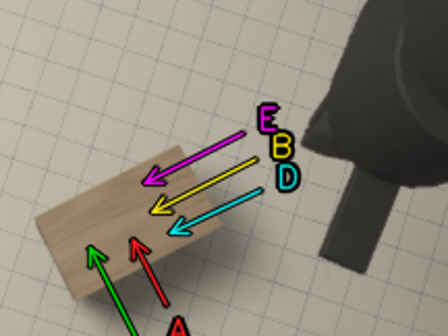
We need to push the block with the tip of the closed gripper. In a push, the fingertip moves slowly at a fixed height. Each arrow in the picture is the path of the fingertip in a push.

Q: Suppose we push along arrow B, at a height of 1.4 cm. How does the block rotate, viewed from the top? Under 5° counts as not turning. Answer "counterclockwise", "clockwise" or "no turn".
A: no turn

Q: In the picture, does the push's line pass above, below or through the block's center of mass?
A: Through it

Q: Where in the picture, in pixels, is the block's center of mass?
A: [123, 226]

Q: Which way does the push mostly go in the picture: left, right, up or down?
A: left
